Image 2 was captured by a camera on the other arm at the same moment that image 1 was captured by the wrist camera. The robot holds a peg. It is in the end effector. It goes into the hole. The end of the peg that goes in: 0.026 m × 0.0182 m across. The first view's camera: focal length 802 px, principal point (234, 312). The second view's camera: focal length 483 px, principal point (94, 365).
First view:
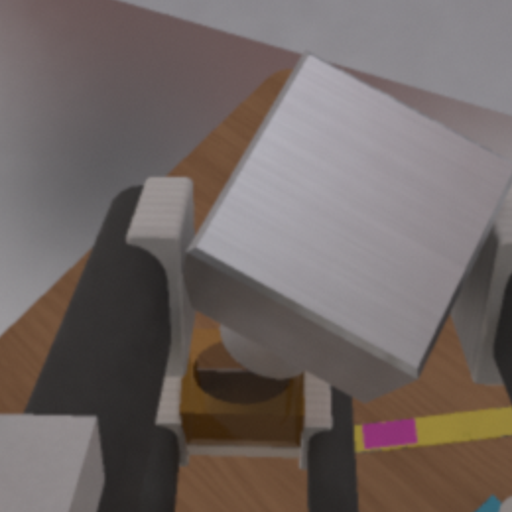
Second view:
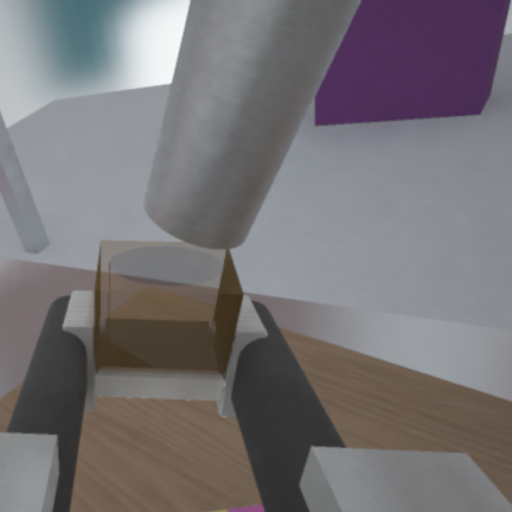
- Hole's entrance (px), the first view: (243, 370)
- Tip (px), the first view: (265, 340)
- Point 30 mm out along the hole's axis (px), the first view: (241, 317)
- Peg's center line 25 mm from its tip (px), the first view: (280, 320)
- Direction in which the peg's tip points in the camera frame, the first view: [-0.10, 0.22, 0.97]
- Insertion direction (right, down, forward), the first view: [0.03, 0.49, 0.87]
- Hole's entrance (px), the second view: (165, 264)
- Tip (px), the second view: (194, 217)
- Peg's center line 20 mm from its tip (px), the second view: (222, 138)
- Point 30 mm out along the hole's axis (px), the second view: (178, 133)
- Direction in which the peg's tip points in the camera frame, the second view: [-0.11, 0.54, 0.83]
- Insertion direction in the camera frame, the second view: [0.01, 0.76, 0.65]
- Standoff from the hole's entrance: 10.5 mm
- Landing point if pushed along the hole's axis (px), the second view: (189, 257)
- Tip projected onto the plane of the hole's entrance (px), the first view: (265, 358)
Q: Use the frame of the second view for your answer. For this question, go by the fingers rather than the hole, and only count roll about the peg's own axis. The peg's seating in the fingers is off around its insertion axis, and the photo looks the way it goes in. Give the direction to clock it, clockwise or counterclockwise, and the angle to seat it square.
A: counterclockwise, 27°
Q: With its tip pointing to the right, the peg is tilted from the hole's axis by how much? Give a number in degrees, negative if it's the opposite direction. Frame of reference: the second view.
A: -9
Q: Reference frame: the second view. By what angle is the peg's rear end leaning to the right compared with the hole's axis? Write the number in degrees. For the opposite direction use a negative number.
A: 9
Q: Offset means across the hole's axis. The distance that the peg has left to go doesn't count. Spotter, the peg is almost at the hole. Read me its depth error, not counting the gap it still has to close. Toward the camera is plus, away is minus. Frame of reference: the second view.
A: -4.6 mm
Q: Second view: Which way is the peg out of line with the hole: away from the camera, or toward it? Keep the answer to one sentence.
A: It is out of line away from the camera.
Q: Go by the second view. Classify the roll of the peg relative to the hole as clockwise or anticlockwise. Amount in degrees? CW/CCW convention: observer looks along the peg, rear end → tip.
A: 26° clockwise
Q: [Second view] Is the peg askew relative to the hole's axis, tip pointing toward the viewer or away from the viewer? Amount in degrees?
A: 15° away
